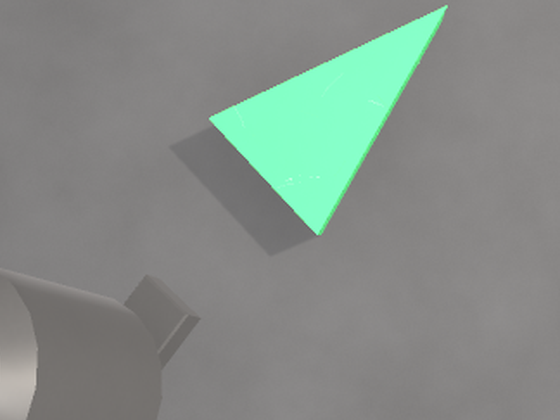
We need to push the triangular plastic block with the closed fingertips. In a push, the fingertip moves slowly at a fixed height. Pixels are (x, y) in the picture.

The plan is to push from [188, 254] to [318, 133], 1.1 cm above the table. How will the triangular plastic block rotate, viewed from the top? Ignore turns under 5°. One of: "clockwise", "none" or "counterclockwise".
none
